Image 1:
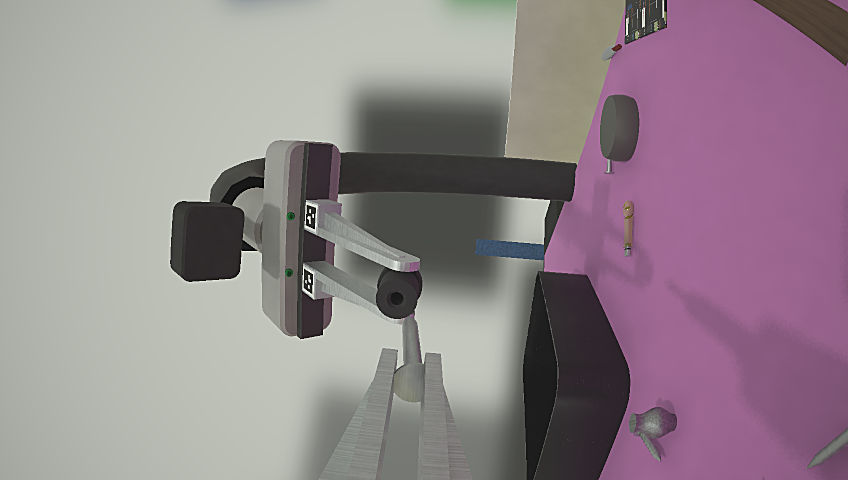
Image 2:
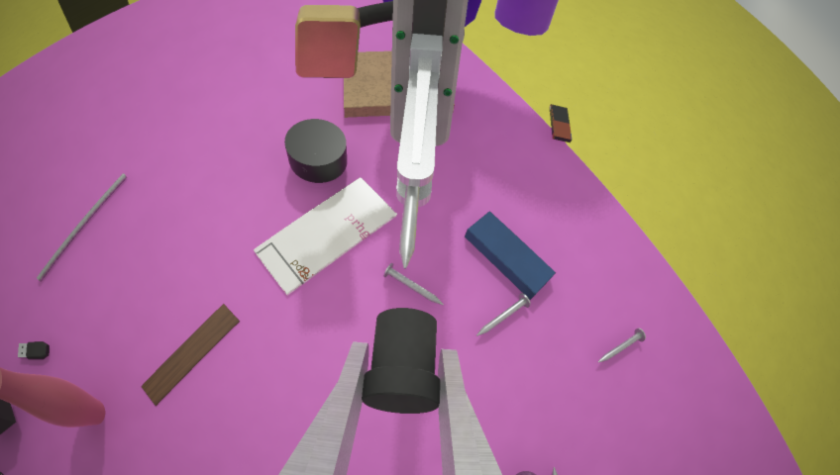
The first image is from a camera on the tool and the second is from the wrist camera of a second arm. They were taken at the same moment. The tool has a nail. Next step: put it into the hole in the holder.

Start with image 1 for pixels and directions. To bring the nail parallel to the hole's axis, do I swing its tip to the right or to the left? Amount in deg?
5° right
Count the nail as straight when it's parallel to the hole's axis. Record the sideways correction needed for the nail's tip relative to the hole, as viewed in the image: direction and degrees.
Right, 5°
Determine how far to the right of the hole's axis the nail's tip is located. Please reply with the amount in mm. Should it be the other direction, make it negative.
5.8
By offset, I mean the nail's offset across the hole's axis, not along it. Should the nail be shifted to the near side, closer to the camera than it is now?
No
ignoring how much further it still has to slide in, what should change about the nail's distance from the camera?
make it farther
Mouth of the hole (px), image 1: (396, 299)
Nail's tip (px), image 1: (409, 316)
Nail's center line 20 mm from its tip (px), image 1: (411, 340)
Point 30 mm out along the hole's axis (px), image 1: (389, 328)
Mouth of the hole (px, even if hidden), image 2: (406, 321)
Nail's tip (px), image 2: (404, 268)
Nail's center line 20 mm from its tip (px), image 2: (409, 223)
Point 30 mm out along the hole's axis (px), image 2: (413, 236)
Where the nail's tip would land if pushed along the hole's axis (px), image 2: (399, 330)
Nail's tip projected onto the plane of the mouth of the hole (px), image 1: (411, 296)
